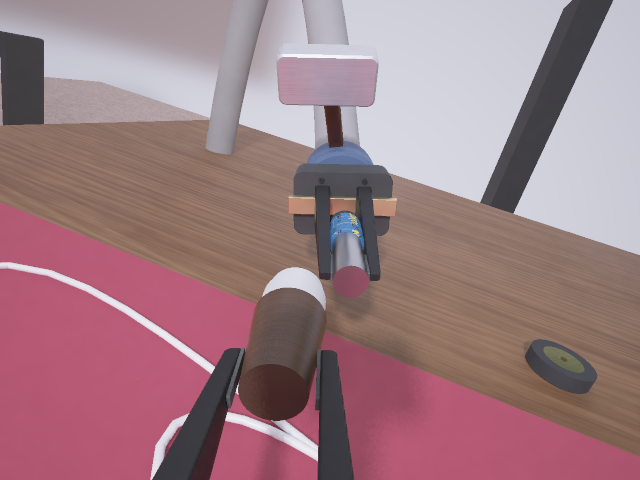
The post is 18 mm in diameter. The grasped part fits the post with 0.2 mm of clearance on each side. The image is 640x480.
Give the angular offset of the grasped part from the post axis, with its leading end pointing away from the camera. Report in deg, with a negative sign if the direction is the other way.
+1
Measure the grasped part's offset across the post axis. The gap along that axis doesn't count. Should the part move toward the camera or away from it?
away
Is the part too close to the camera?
Yes.
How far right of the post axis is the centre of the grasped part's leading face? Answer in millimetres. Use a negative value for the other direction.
-26.2
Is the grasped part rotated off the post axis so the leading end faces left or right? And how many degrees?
Right, 2°
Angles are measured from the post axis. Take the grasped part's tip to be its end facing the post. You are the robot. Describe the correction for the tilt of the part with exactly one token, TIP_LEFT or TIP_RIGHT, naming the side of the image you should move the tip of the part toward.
TIP_LEFT
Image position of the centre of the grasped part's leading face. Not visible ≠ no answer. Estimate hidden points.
(296, 291)
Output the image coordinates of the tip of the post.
(350, 281)
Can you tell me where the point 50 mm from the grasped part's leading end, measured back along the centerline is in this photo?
(281, 358)
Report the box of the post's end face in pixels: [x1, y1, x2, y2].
[332, 265, 368, 297]
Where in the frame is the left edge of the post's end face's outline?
(332, 281)
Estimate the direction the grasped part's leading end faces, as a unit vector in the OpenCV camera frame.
[0.04, -0.36, 0.93]
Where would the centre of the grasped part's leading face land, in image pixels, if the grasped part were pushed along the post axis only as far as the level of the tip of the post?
(298, 279)
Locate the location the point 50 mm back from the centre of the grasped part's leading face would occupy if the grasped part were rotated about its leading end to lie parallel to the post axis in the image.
(285, 361)
